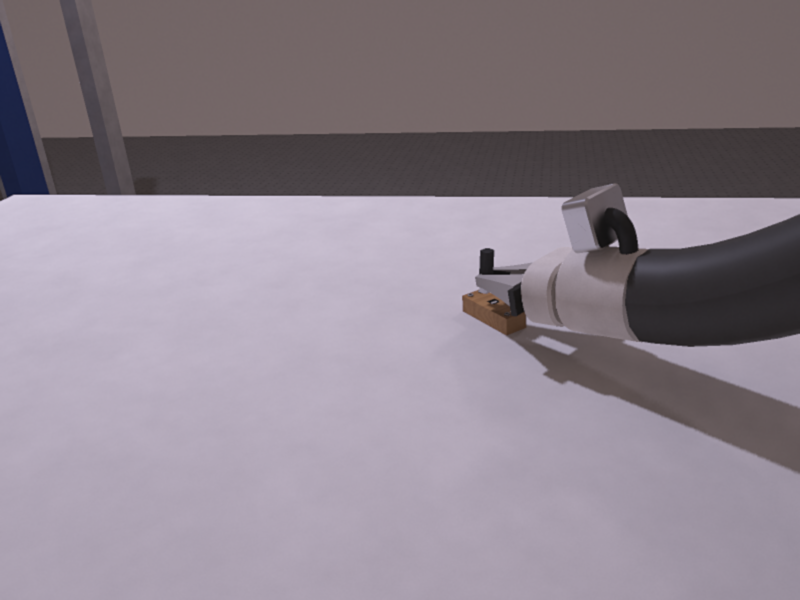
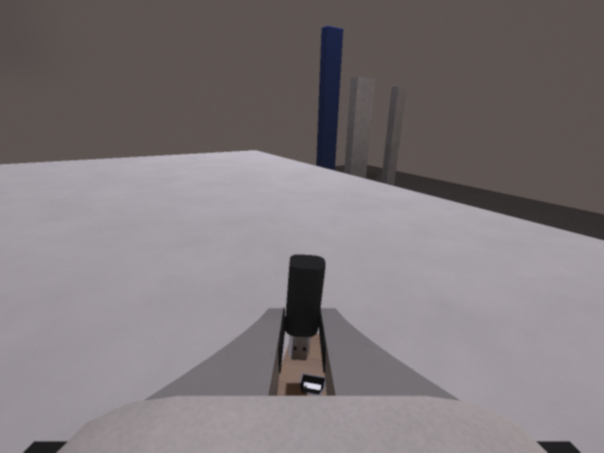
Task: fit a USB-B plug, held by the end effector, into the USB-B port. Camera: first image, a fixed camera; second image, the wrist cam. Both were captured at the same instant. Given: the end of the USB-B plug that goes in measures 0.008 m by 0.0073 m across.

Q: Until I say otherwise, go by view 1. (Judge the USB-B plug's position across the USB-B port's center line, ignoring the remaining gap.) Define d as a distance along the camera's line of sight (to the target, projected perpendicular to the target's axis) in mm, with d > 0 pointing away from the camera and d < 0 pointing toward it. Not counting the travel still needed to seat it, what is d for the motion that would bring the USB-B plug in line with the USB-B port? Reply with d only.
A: 1
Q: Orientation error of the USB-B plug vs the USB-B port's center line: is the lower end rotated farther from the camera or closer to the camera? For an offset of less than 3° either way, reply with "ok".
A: ok
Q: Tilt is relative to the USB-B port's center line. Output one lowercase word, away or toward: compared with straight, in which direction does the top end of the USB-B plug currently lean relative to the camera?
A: away
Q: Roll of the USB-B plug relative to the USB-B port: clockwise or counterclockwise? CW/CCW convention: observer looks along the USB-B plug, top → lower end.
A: counterclockwise
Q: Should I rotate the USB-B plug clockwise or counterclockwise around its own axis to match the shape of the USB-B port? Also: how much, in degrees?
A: clockwise, 11.1°
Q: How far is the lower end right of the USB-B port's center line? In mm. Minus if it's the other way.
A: -7
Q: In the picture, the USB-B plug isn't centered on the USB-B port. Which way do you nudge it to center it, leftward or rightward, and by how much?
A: Rightward, 7 mm
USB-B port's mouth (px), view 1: (493, 301)
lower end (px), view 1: (485, 292)
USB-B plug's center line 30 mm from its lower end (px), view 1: (486, 260)
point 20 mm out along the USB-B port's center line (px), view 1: (493, 281)
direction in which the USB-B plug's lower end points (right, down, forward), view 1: [0.01, 0.91, 0.42]
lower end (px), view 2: (298, 353)
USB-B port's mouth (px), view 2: (312, 384)
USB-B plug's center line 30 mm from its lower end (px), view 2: (305, 286)
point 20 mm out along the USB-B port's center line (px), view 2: (314, 342)
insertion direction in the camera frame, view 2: [-0.02, 0.93, 0.35]
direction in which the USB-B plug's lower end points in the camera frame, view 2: [-0.08, 0.93, 0.36]
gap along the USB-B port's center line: 10 mm
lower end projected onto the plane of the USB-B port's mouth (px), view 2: (298, 373)
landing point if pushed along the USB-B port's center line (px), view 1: (485, 302)
